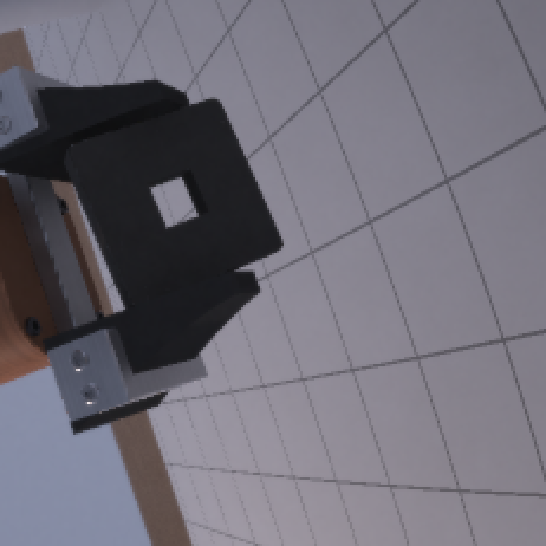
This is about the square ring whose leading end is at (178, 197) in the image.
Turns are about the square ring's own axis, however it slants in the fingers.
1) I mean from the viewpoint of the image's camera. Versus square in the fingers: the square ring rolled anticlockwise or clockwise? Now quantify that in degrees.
anticlockwise, 5°
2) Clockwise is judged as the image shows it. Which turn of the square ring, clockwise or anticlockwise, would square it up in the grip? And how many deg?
clockwise, 5°
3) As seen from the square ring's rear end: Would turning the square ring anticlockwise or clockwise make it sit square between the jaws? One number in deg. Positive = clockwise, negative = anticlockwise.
-5
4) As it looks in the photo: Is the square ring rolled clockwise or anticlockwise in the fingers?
anticlockwise
